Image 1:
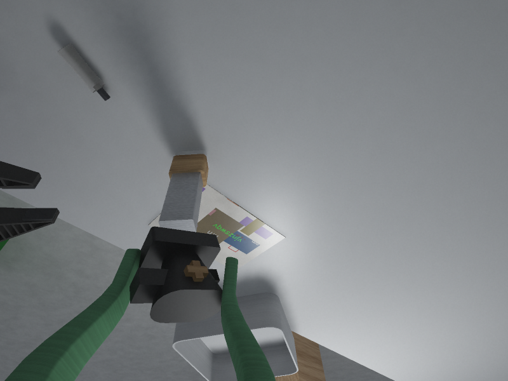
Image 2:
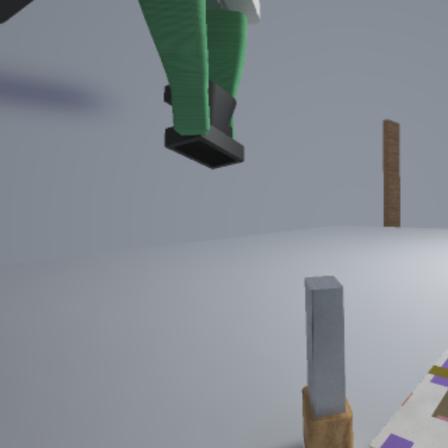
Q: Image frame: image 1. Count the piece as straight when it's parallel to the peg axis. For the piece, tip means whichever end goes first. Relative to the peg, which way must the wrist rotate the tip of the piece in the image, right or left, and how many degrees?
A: Right, 16 degrees
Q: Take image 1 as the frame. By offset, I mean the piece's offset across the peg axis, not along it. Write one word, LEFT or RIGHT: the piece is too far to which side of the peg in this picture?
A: RIGHT
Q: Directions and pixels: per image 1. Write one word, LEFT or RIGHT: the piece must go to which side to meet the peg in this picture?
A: LEFT
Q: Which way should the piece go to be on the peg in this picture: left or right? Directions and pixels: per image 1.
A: left
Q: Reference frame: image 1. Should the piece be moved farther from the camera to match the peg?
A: Yes
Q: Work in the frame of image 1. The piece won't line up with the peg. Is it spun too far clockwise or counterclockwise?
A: It's spun 33° too far clockwise.
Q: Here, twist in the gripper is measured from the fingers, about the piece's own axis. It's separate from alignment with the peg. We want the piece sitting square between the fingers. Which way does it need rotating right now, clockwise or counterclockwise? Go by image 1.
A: It needs rotating counterclockwise, by 23°.
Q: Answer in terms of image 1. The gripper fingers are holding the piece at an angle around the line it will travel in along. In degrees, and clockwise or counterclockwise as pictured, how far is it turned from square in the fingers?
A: 23 degrees, clockwise
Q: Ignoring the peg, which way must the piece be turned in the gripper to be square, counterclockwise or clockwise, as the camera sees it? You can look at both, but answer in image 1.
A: It must be turned counterclockwise in the gripper.
